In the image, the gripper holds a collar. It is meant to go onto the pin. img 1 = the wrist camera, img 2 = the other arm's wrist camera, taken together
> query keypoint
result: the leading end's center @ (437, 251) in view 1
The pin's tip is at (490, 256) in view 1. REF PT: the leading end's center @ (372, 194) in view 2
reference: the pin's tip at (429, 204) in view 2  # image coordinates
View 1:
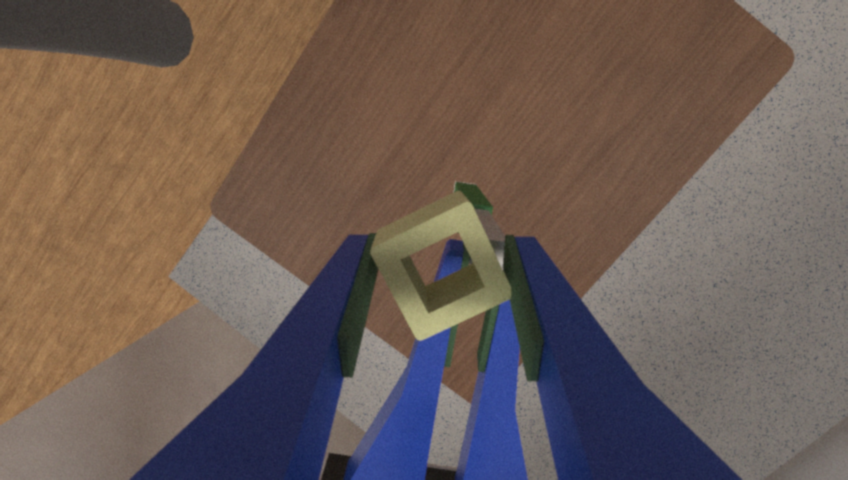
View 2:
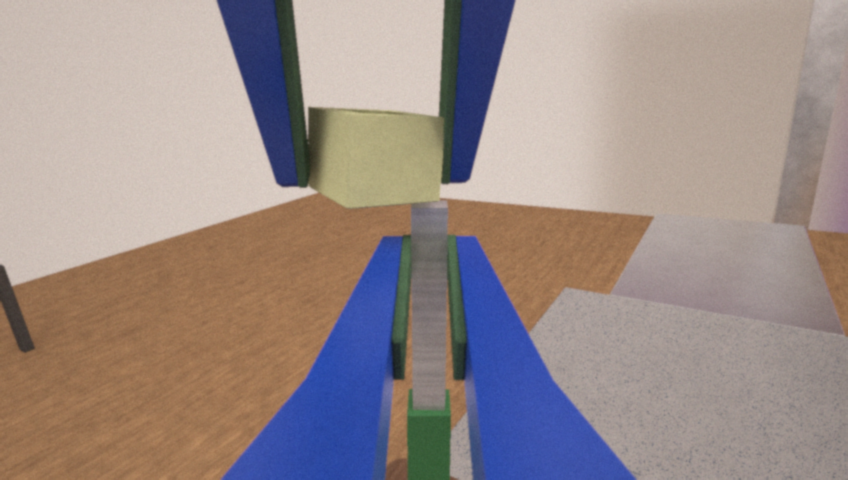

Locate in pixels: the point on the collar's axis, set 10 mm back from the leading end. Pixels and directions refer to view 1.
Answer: (440, 262)
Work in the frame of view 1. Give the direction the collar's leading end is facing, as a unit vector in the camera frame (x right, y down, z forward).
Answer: [-0.03, -0.23, 0.97]
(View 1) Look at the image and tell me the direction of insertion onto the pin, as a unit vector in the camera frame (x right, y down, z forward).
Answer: [0.04, -0.21, 0.98]
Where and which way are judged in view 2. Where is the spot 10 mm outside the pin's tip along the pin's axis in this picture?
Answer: (429, 161)
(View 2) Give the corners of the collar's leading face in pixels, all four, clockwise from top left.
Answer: (307, 186), (391, 182), (441, 201), (347, 209)
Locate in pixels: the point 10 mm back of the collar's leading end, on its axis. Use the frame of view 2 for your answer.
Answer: (373, 151)
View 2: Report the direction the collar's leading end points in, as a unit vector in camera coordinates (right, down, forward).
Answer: [-0.07, 0.95, 0.30]
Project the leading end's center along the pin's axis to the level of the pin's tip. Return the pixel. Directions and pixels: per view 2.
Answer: (372, 204)
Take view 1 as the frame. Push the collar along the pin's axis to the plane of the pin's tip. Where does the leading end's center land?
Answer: (438, 249)
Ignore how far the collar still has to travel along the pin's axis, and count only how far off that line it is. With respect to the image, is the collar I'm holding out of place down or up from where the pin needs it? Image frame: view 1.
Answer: up
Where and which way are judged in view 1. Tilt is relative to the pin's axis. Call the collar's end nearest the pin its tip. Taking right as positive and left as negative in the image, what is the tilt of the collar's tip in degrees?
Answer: -4°
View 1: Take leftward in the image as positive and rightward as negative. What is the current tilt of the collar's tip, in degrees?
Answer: 4°
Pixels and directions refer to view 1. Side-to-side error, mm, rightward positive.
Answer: -13.3 mm
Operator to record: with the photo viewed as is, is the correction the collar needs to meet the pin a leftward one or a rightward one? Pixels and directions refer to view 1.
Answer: Rightward
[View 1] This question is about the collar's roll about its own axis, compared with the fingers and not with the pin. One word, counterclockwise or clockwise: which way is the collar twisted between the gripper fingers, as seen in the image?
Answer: counterclockwise
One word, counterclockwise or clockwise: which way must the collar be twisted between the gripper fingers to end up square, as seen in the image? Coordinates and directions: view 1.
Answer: clockwise
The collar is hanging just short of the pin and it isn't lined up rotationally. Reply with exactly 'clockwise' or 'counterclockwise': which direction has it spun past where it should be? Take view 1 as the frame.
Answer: counterclockwise
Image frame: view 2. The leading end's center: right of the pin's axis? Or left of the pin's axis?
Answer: left
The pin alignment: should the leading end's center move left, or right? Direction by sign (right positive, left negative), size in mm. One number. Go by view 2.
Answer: 13.4
